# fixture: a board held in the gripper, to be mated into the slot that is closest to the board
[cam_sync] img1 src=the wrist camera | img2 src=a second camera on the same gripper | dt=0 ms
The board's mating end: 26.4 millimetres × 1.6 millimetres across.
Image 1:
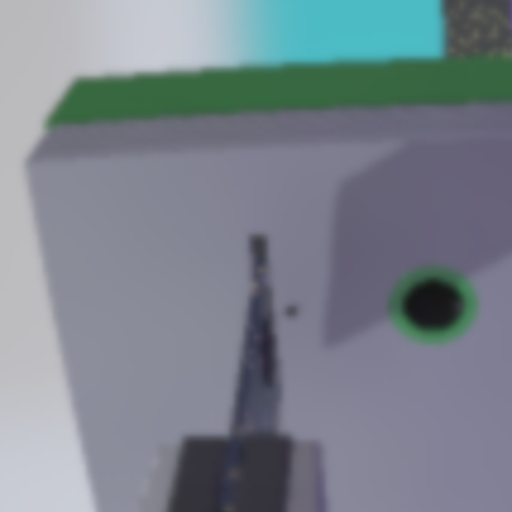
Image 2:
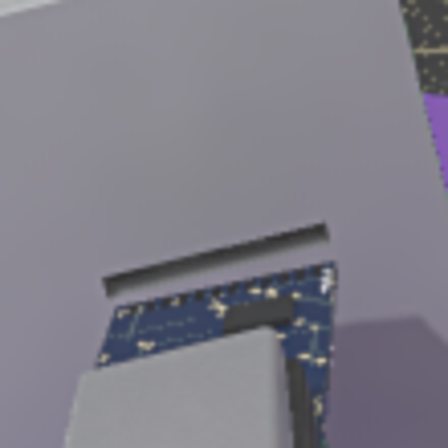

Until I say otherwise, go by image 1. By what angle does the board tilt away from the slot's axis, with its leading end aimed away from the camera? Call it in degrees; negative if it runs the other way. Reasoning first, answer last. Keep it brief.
If it were straight, the board would be seen about 31° from end-on
It's seen about 37° from end-on
Its rear end leans 37 - 31 = 6° away from the camera, so its leading end points toward the camera
=> -6
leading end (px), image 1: (269, 327)
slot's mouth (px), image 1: (265, 312)
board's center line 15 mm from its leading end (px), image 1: (261, 388)
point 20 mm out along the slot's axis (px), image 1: (254, 379)
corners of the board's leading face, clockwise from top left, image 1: (255, 257), (266, 256), (282, 392), (272, 393)
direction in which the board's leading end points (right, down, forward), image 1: [-0.01, -0.64, 0.77]
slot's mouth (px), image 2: (216, 260)
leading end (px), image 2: (226, 289)
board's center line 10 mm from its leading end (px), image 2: (218, 324)
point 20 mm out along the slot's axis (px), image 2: (217, 325)
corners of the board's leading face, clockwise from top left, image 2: (116, 305), (335, 259), (338, 272), (119, 318)
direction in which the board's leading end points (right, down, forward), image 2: [0.10, -0.24, 0.97]
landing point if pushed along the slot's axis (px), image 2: (225, 269)
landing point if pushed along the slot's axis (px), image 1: (272, 307)
